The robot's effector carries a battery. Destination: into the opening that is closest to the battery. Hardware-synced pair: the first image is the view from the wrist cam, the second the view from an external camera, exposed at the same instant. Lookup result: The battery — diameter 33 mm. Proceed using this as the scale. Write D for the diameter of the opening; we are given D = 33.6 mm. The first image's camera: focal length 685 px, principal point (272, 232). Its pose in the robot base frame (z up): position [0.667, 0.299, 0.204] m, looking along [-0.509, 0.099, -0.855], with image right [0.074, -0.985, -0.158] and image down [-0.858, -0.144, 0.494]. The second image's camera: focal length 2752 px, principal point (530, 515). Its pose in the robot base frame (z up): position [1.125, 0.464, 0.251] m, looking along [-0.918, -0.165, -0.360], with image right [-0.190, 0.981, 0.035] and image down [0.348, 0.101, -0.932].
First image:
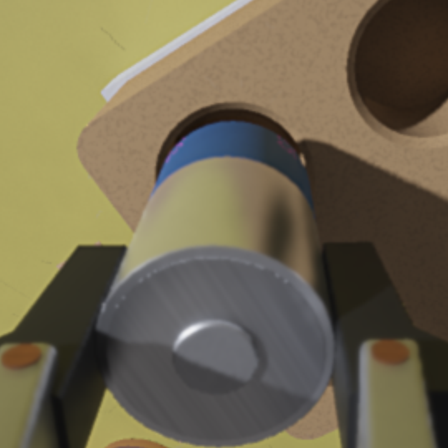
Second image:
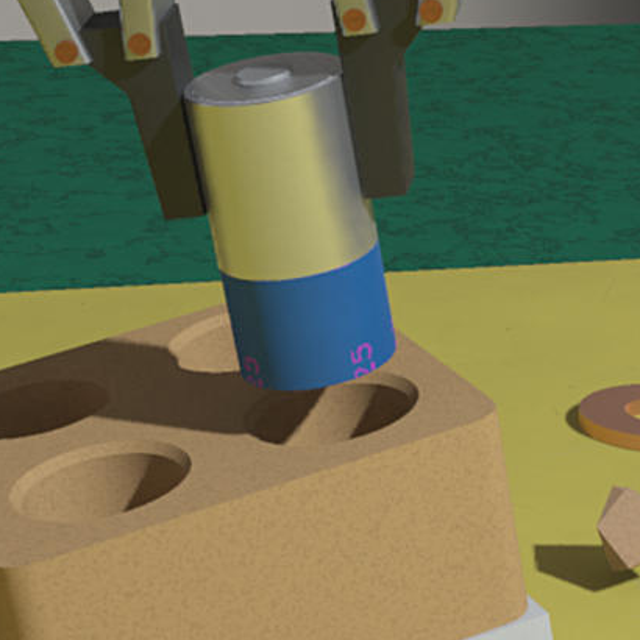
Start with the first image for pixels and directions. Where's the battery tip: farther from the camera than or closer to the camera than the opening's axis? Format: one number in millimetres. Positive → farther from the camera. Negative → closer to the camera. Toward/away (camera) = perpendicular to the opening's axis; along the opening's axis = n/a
-1
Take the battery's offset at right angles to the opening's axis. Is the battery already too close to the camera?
Yes
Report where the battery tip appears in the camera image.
(234, 194)
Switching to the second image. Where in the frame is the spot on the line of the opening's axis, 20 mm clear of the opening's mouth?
(314, 319)
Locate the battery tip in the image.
(318, 358)
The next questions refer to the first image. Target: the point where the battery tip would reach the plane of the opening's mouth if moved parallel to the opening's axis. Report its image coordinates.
(236, 177)
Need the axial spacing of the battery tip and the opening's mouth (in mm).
12 mm
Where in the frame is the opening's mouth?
(235, 181)
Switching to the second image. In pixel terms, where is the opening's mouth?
(330, 407)
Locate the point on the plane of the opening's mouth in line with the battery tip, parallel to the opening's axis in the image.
(328, 409)
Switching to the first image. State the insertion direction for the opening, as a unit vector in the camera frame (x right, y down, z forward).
[-0.01, -0.41, 0.91]
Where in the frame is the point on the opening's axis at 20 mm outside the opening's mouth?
(231, 214)
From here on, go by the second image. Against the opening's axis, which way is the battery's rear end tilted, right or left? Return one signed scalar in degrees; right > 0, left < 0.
0
